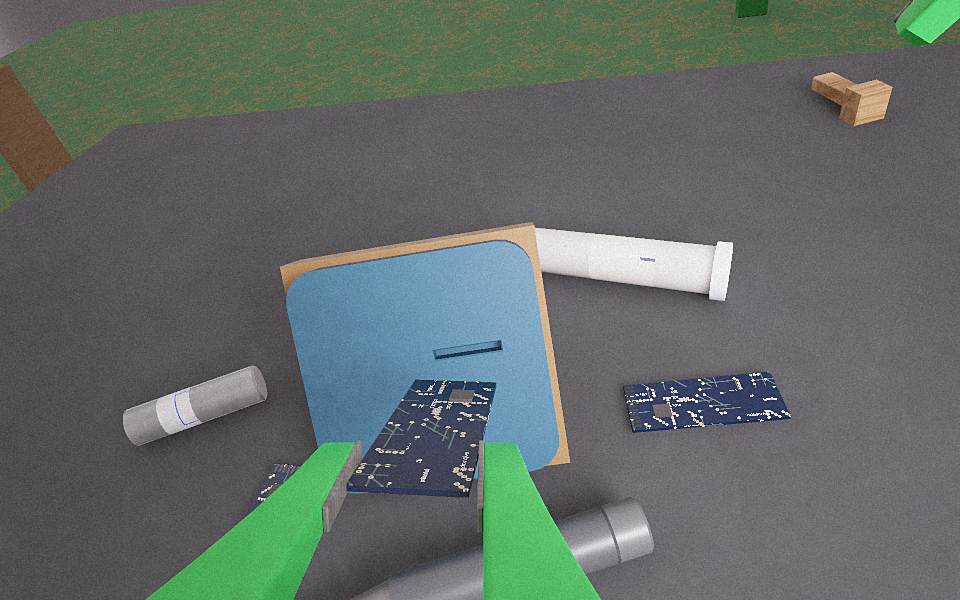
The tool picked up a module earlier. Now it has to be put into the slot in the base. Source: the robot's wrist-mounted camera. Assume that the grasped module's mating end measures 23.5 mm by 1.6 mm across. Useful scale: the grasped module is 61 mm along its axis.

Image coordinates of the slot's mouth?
(467, 350)
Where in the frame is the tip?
(455, 383)
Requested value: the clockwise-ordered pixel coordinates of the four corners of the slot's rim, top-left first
(433, 351), (500, 341), (501, 350), (434, 360)
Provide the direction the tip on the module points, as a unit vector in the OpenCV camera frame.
[0.10, -0.18, 0.98]
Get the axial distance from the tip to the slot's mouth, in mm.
49.8
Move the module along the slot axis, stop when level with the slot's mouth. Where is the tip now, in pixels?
(469, 339)
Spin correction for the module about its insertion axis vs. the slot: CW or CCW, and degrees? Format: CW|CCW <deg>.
CCW 9
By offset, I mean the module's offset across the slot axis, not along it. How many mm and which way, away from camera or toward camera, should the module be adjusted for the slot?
4.2 mm away from the camera.
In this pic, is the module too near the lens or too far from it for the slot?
Too near
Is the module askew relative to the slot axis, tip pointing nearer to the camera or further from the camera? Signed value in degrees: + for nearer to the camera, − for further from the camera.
1
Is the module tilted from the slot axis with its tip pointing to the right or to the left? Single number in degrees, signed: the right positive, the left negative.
3
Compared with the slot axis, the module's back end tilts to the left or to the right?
left
